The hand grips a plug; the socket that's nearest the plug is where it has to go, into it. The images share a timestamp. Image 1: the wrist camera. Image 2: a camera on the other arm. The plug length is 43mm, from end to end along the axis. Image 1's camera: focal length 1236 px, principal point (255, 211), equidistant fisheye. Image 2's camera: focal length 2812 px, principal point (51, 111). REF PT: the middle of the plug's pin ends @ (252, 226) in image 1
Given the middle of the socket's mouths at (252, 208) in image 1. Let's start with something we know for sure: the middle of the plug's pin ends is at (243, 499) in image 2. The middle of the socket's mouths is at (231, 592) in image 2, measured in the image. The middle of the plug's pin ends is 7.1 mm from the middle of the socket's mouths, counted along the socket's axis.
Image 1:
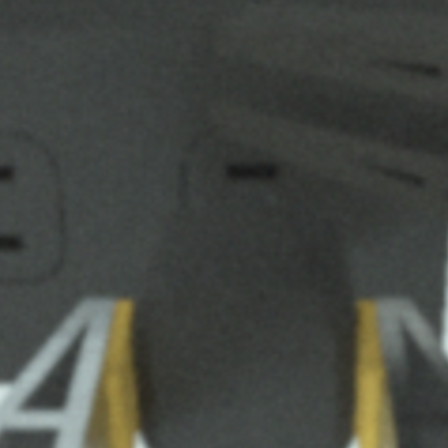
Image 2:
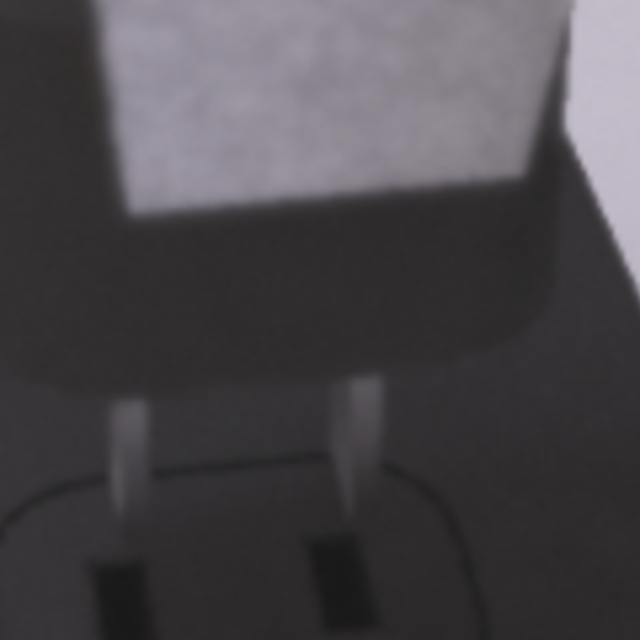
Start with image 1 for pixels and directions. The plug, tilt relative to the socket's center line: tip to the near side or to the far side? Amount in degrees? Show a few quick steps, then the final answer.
If it were straight, the plug would be seen about 30° from end-on
It's seen about 30° from end-on
Its tail end leans 30 - 30 = 0°
So: 0°
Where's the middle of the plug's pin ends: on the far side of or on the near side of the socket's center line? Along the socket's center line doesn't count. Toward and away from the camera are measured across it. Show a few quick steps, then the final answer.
Image 1: tip at (252, 226), socket at (252, 208)
Image 2: tip at (243, 499), socket at (231, 592)
Let g be the gap along the axis, d the offset away from image 1's camera, and s the offset to the right in image 1
s ≈ 0.0 mm
In image 1 it looks 2.8 mm out along the axis: 0.49 g + 0.87 d = 2.8
In image 2 it looks 5.2 mm out along the axis: 0.73 g - 0.06 d - 0.68 s = 5.2
Solving: g = 7.1 mm, d = -0.8 mm
So: Near side
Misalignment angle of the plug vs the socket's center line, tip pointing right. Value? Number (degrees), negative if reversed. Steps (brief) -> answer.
Tip at (252, 226)
30 mm back along its center line: (247, 339)
If it were straight, that would be at (247, 339)
The difference has a component of 0.0 px right
At about 7.53 px/mm, that's 0.0 / 7.53 = 0.0 mm
Its tail end leans asin(0.0 / 30) = 0° that way
So: 0
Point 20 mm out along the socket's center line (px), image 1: (250, 275)
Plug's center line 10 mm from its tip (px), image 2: (240, 359)
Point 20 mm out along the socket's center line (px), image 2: (225, 318)
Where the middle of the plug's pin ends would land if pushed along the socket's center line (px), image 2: (244, 591)
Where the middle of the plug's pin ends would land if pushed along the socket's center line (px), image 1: (252, 204)
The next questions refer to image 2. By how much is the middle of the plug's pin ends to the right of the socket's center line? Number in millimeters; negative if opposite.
0.8
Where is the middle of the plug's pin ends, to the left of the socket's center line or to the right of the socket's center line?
Right
